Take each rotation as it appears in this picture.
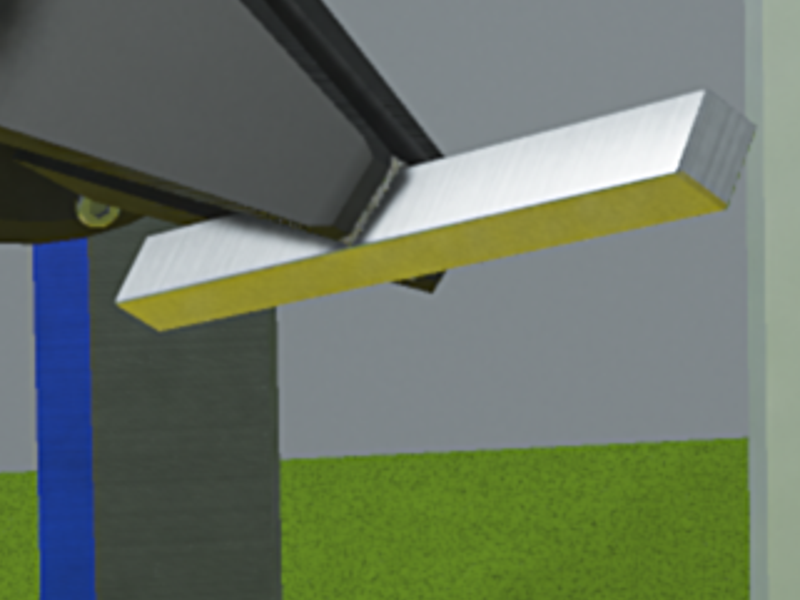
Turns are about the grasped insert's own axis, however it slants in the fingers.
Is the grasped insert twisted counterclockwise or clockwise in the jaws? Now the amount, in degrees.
Clockwise, 4.5°
